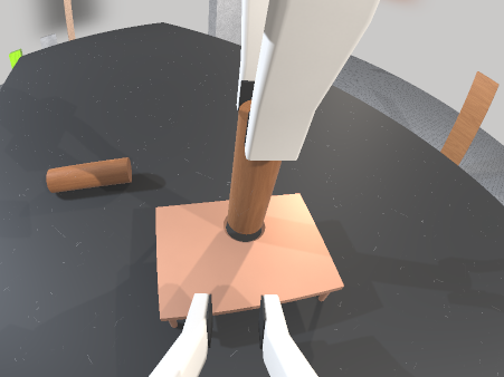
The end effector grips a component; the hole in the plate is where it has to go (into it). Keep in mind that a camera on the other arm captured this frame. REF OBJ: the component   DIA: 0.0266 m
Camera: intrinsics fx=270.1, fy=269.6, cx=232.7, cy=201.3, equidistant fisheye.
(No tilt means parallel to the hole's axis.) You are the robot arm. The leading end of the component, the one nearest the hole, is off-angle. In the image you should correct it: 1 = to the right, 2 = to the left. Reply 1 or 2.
1
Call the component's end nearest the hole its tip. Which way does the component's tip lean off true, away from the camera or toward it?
Away
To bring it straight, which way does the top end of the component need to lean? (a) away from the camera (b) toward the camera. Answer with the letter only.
a
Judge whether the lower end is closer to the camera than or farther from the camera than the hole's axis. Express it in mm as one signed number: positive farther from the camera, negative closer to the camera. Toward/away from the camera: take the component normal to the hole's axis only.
-0.3
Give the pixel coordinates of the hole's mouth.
(244, 225)
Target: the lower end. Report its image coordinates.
(245, 218)
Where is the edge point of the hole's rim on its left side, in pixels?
(226, 222)
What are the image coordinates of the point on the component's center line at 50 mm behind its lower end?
(254, 172)
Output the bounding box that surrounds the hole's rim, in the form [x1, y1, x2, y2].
[225, 211, 262, 240]
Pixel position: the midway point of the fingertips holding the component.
(264, 128)
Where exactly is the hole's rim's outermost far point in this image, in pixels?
(246, 212)
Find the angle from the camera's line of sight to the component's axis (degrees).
33.7°
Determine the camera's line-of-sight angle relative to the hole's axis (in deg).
40.0°
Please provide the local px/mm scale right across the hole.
1.3
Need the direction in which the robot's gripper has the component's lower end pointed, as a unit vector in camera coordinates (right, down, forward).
[-0.08, 0.60, 0.80]
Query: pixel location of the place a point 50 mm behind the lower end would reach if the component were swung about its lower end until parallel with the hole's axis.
(253, 164)
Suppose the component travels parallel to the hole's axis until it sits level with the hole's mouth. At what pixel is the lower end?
(244, 225)
